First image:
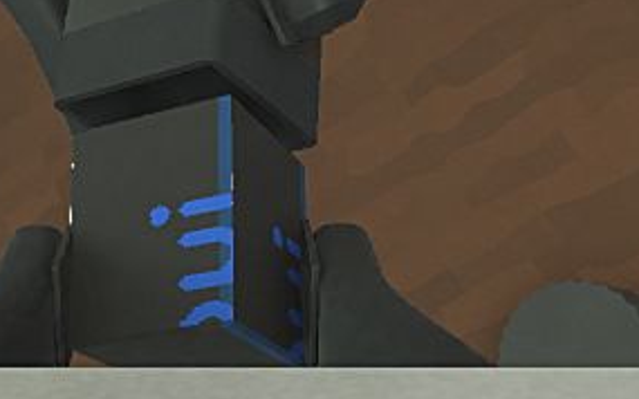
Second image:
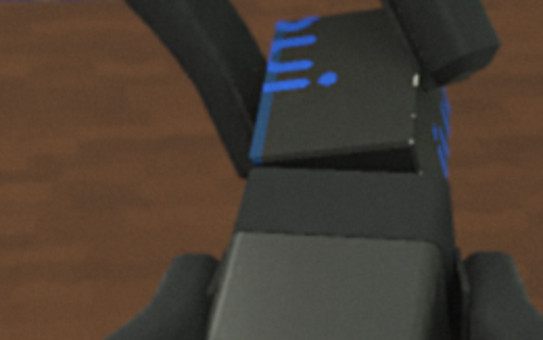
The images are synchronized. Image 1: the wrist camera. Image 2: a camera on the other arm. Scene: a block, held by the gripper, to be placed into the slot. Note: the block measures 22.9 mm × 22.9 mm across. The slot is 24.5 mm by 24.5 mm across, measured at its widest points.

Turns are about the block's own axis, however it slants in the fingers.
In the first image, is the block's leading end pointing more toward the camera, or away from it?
Away
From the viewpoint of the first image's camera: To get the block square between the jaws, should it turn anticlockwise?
No
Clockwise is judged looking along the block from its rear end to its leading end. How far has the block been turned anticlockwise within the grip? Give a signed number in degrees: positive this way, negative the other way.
+26
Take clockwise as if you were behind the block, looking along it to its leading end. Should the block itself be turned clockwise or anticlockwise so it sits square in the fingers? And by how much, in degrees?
Clockwise, 26 deg
